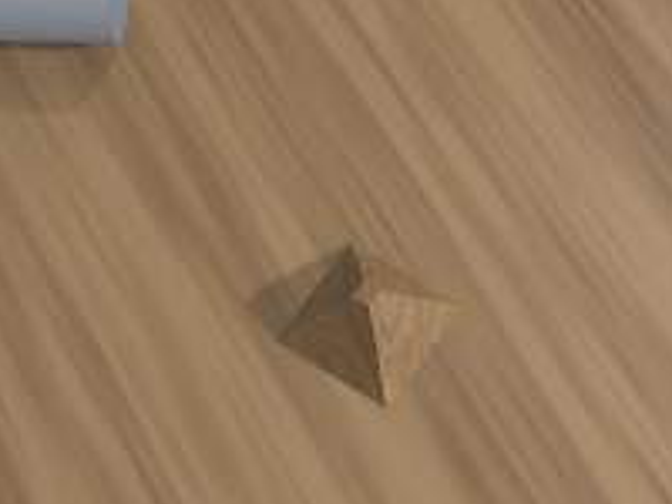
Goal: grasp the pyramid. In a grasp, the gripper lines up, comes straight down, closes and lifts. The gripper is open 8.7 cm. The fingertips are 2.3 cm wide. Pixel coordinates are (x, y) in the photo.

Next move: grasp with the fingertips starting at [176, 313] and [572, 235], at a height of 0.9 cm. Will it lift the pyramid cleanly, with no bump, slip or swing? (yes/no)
no
